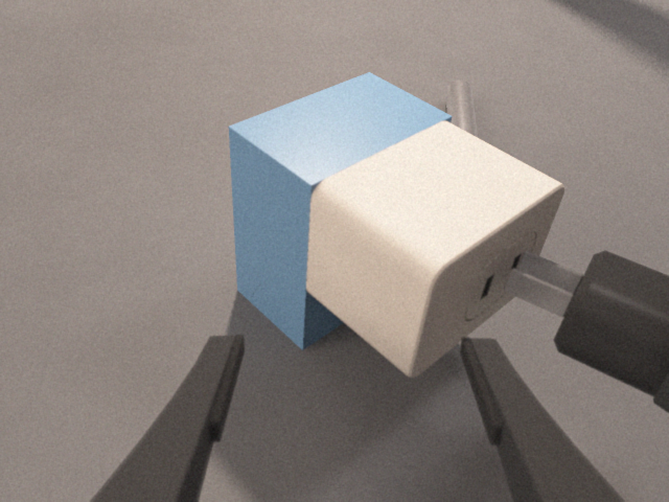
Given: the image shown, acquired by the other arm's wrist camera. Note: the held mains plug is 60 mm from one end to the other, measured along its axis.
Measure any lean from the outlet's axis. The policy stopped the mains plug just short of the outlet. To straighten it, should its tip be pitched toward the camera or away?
Its tip should be pitched away from the camera.
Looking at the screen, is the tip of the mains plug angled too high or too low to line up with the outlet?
Too low
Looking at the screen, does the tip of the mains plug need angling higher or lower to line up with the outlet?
Higher
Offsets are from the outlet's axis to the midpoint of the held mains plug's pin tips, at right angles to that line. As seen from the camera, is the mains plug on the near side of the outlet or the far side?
near
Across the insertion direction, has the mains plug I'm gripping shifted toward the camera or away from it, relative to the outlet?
It has shifted toward the camera.
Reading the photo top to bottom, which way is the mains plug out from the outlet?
Toward the top
